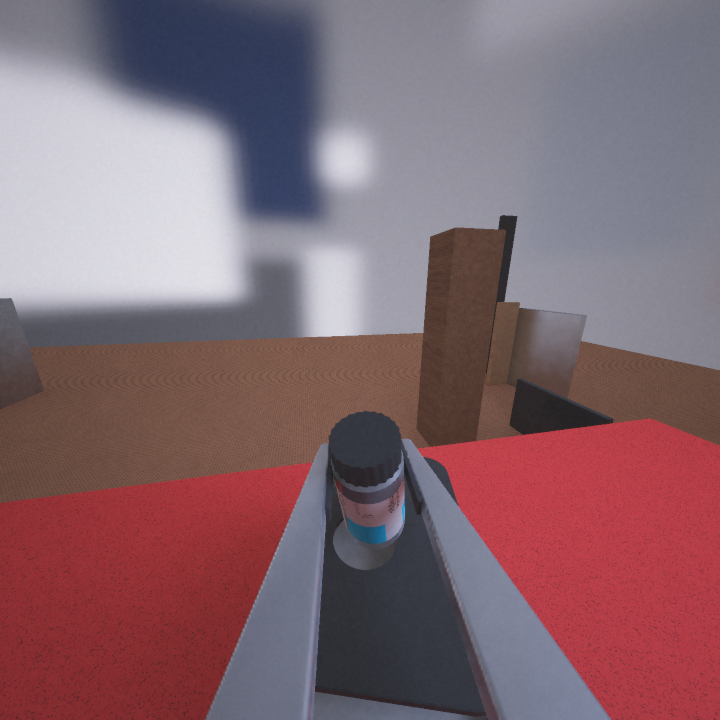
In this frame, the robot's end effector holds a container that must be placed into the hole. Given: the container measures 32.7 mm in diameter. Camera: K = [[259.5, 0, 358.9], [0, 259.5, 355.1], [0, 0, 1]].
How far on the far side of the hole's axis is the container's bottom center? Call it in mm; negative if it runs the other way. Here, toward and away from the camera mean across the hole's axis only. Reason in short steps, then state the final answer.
Bottom at (374, 516), hole at (364, 536)
Gap along the axis ≈ 6.9 mm
Pushed straight in, it lands at (374, 526)
Its miss has a component of 9.9 px further from the camera
Scale that way ≈ 1.7 px/mm
Offset = 9.9 / 1.7 = 5.8 mm
Final answer: 5.8
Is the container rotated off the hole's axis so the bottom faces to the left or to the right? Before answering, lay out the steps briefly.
Bottom at (374, 516)
50 mm back along its center line: (366, 456)
If it were straight, that would be at (376, 436)
The difference has a component of 9.4 px to the left
At about 2.12 px/mm, that's 9.4 / 2.12 = 4.4 mm
Its back end leans asin(4.4 / 50) = 5° that way, so its bottom points to the right
Final answer: right
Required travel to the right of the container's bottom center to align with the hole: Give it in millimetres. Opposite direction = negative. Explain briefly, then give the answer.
Bottom at (374, 516), hole at (364, 536)
Gap along the axis ≈ 6.9 mm
Pushed straight in, it lands at (374, 526)
Its miss has a component of 9.5 px to the right
Scale that way ≈ 1.84 px/mm
Offset = 9.5 / 1.84 = 5.2 mm
Final answer: -5.2
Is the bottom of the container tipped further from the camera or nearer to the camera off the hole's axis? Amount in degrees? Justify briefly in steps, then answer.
Bottom at (374, 516)
50 mm back along its center line: (366, 456)
If it were straight, that would be at (376, 436)
The difference has a component of 16.3 px nearer to the camera
At about 1.28 px/mm, that's 16.3 / 1.28 = 12.7 mm
Its back end leans asin(12.7 / 50) = 15° that way, so its bottom points further from the camera
Final answer: further, 15°
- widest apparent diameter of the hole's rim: 64 px
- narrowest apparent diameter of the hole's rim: 60 px
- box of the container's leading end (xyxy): [348, 492, 400, 546]
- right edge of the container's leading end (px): (400, 517)
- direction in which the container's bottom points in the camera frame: [0.10, 0.86, 0.50]
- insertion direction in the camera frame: [0.00, 0.96, 0.27]
